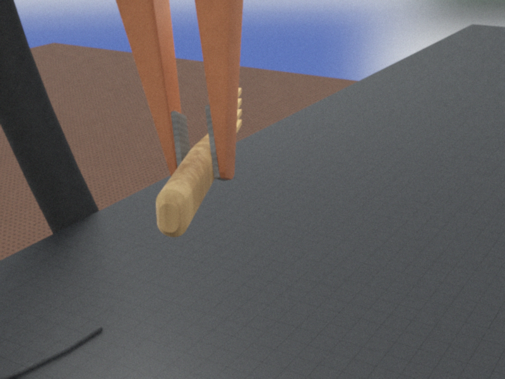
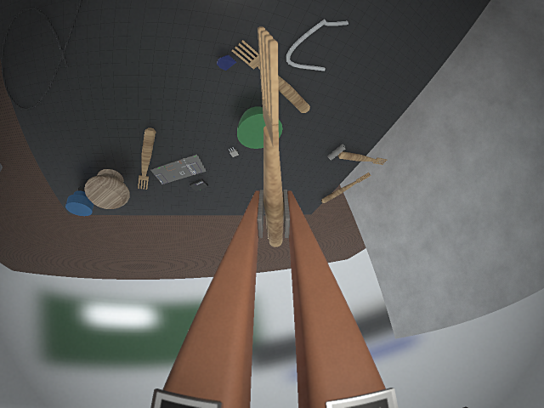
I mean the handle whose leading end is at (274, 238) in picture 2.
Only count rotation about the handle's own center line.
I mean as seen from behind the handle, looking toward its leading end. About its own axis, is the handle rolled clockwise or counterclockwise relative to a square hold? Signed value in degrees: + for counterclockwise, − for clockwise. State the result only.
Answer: 12

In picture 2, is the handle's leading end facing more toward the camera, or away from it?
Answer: Away
